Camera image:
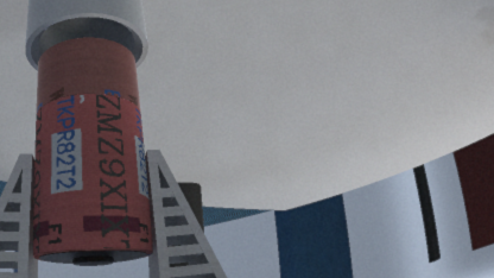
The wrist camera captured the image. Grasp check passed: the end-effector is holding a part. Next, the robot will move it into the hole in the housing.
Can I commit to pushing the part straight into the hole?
Yes. It's lined up and straight, so slide it straight in.
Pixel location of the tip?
(86, 65)
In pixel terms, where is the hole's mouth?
(86, 52)
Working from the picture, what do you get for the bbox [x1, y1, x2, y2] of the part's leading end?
[38, 36, 135, 89]
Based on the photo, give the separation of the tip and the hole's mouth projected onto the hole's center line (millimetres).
4.2
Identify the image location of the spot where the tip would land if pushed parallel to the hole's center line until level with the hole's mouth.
(86, 52)
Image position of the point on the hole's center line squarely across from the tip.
(87, 65)
